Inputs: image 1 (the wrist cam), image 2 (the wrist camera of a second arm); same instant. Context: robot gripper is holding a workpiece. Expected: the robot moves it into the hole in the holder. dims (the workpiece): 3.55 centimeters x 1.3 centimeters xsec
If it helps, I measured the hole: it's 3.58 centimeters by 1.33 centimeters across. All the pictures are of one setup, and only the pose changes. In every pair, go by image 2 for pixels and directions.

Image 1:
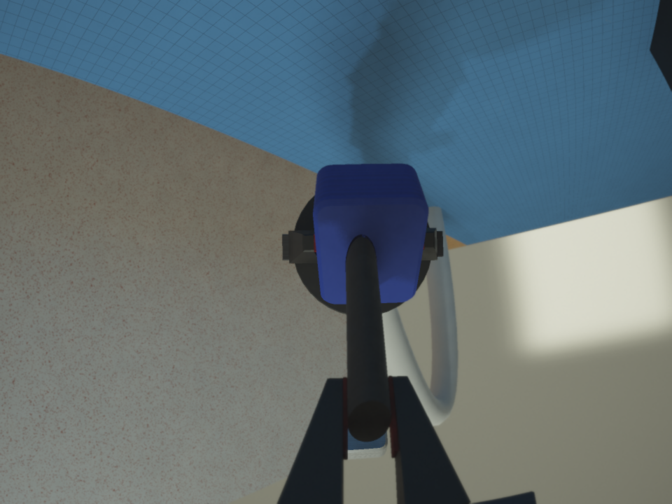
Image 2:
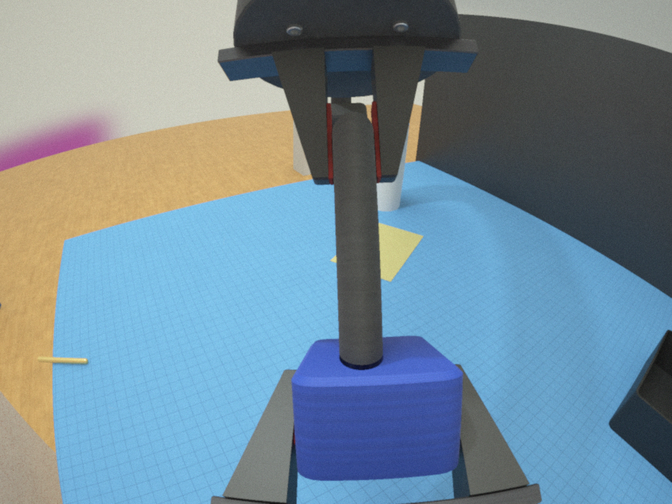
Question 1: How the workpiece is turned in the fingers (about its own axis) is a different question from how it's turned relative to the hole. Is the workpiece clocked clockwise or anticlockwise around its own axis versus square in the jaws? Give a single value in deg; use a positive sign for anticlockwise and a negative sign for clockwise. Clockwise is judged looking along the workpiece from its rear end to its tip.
0

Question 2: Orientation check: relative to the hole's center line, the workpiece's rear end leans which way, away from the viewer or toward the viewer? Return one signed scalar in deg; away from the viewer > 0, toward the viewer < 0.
0

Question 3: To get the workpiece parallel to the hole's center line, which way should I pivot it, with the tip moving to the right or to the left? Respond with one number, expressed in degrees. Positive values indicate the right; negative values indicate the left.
0

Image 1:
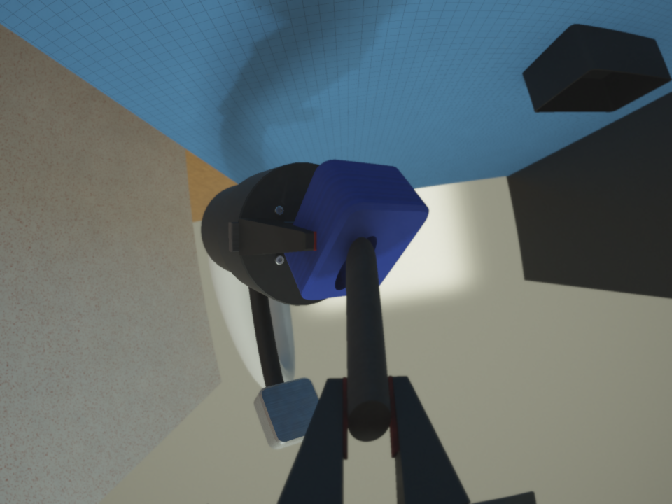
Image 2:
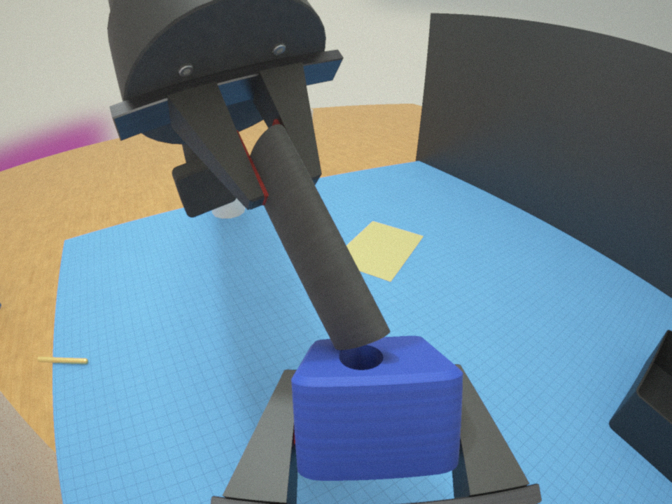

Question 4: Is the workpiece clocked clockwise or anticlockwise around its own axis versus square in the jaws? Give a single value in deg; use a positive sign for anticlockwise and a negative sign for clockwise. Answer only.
0

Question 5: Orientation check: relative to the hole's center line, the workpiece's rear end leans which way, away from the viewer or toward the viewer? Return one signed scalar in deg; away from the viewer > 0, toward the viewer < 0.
1

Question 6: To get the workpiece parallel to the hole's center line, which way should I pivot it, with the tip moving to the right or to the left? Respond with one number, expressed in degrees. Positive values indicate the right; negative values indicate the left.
-25
